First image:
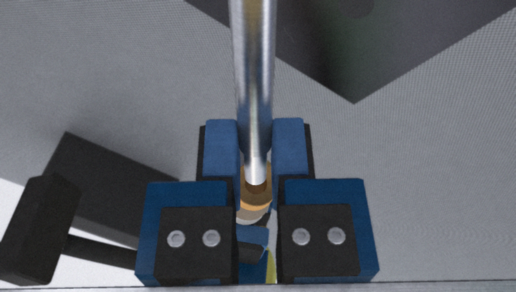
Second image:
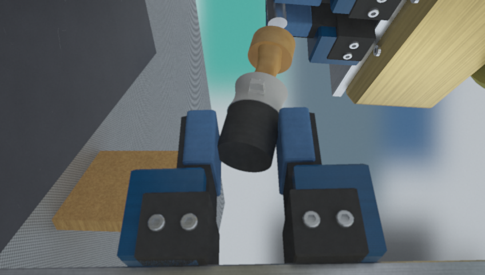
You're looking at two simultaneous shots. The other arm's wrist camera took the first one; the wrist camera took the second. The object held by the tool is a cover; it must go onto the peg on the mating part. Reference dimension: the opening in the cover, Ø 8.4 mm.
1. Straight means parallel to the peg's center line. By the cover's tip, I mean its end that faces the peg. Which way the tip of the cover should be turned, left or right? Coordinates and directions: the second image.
It should be turned to the left.
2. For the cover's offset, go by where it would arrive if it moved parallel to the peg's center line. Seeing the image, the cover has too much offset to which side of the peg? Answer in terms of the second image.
The left
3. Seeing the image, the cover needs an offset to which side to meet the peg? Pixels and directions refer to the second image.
The right
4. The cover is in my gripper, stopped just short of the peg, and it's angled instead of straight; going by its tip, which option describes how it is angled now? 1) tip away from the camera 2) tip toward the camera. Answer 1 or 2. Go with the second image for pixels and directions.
1
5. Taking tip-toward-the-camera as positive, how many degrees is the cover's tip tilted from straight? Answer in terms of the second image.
-11.6 degrees
